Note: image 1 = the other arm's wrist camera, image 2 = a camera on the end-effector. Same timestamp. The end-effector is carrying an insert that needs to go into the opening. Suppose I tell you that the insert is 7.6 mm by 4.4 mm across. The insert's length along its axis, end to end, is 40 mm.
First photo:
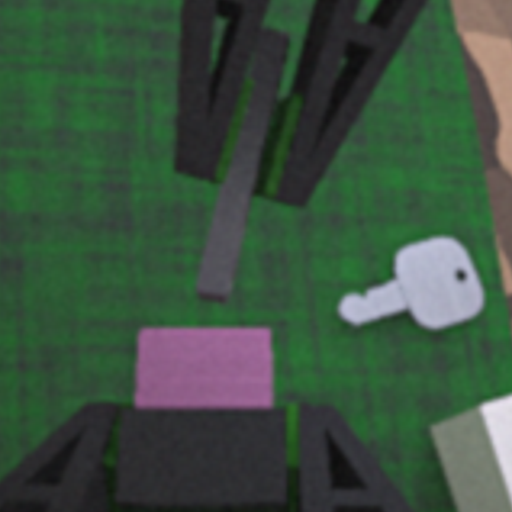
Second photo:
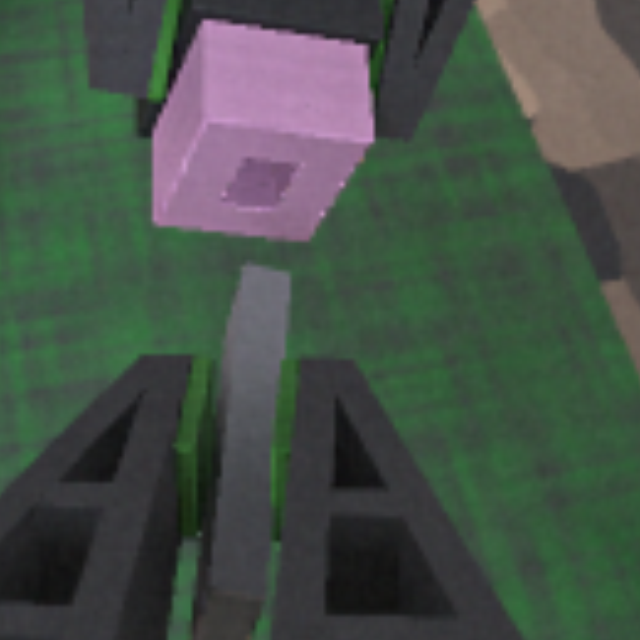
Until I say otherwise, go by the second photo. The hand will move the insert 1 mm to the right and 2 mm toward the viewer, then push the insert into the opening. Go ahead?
No. Swing the insert's back end 6 deg to the right and 25 deg away from the viewer, pivoting on its leading end. Twist it 3 deg clockwise, as seen from its back end. Then make that move, and guide it straight in.
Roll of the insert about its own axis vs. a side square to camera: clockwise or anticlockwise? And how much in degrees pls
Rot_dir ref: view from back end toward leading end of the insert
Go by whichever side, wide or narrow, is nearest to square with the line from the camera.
Can't tell exactly from this view: somewhere between 27 deg clockwise and 1 deg anticlockwise. I'd look again from closer, or from another side.
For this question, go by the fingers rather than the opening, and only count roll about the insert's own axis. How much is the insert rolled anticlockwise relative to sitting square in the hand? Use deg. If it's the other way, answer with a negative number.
-15
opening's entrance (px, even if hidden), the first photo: (208, 362)
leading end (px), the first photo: (211, 298)
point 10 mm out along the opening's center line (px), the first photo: (210, 298)
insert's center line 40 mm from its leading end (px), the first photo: (274, 41)
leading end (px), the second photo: (259, 297)
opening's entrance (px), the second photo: (260, 186)
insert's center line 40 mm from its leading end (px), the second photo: (226, 622)
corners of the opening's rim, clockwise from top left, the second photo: (246, 159), (301, 166), (273, 211), (221, 205)
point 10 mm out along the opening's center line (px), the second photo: (265, 276)
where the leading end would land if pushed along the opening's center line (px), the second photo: (253, 196)
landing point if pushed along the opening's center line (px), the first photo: (210, 369)
